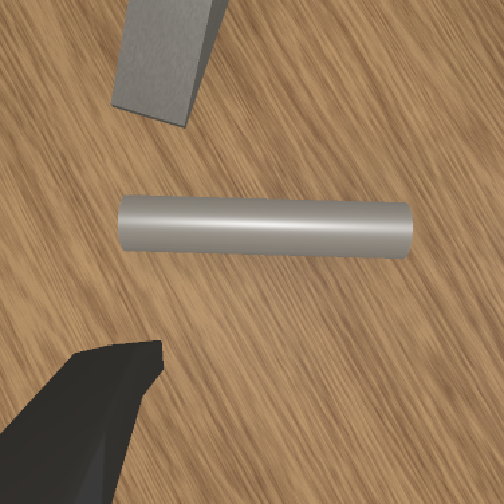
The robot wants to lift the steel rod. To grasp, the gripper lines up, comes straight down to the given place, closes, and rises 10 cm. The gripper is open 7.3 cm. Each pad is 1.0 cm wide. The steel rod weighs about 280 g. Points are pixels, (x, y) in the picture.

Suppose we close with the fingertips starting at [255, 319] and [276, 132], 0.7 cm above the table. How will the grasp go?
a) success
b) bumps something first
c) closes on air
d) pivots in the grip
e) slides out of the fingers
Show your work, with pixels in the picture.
Way in: clear.
The fingers overlap it by 1.4 cm from their tips.
Width at the pads: 2.1 cm
Once gripped, the pads press on it head-on.
Weight: about 280 g
Center of mass: [264, 226], 0.0 cm horizontally from the middle of where it's gripped
The pads can hold that.
Answer: a
